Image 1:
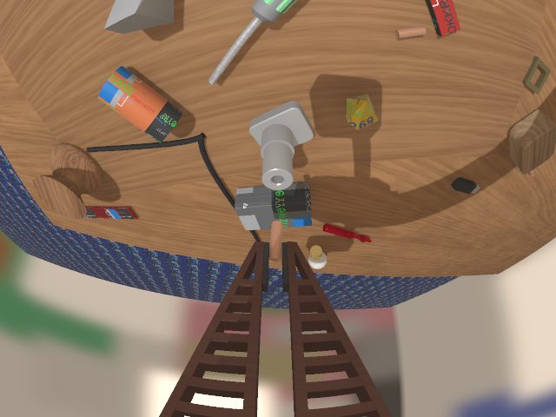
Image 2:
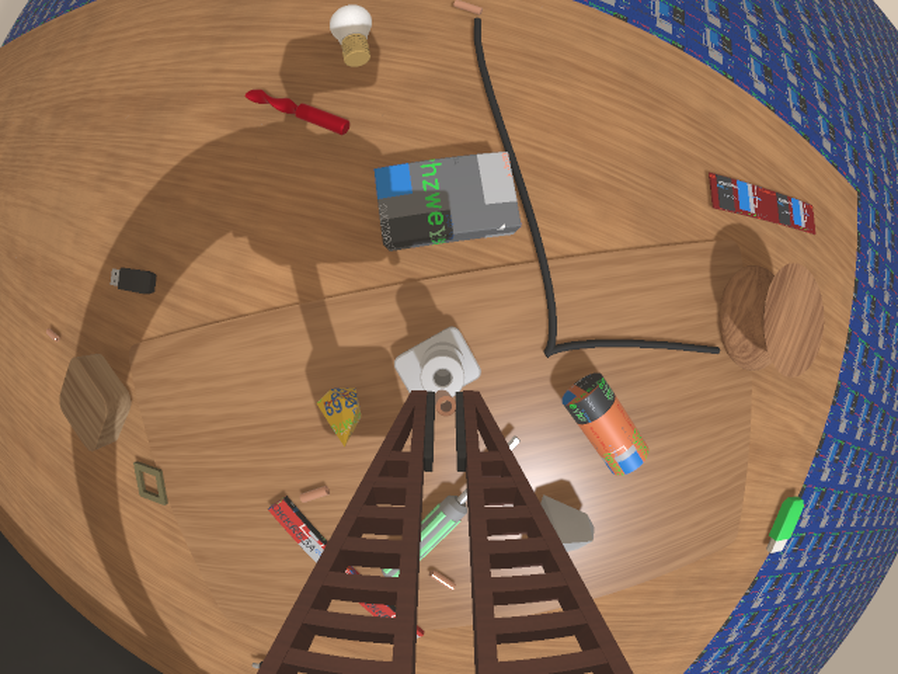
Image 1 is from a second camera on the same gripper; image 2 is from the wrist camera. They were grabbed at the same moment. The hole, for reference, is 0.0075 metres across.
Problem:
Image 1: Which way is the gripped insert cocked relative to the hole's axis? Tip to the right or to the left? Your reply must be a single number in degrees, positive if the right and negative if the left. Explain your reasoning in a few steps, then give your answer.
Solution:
Tip at [277, 223]
10 mm back along its center line: [276, 241]
If it were straight, that would be at [277, 240]
The difference has a component of 1.4 px to the left
At about 2.01 px/mm, that's 1.4 / 2.01 = 0.7 mm
Its back end leans asin(0.7 / 10) = 4° that way, so its tip points to the right
Final answer: 4
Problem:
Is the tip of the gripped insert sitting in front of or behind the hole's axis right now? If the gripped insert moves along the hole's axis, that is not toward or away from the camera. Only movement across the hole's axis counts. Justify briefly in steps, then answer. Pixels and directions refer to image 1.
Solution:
Tip at [277, 223], hole at [277, 180]
Gap along the axis ≈ 31.1 mm
Pushed straight in, it lands at [277, 178]
Its miss has a component of 1.6 px toward the viewer
Scale that way ≈ 1.12 px/mm
Offset = 1.6 / 1.12 = 1.4 mm
Final answer: in front
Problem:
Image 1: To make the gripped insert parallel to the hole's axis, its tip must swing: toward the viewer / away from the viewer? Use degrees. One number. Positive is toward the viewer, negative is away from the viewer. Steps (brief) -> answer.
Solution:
If it were straight, the gripped insert would be seen about 58° from end-on
It's seen about 65° from end-on
Its back end leans 65 - 58 = 7° away from the viewer, so its tip points toward the viewer
Final answer: -7
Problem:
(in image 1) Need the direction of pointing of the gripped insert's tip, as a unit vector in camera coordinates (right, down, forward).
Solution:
[0.07, -0.88, 0.48]
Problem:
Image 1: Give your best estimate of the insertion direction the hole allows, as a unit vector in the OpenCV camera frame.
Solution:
[0.00, -0.82, 0.58]
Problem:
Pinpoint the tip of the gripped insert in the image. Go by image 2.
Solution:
[442, 398]
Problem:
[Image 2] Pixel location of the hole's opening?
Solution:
[442, 377]
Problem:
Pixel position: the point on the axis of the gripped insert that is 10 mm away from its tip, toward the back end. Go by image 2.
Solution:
[443, 402]
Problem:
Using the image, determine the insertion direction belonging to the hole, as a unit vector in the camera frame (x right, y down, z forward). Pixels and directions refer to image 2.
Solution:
[-0.01, -0.07, 1.00]
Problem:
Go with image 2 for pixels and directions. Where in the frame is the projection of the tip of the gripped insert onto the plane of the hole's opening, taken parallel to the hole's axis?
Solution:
[442, 381]
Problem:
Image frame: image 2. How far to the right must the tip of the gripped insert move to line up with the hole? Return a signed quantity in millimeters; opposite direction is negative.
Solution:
-0.1
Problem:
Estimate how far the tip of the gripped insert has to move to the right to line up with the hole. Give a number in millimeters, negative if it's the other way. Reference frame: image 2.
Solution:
-0.1
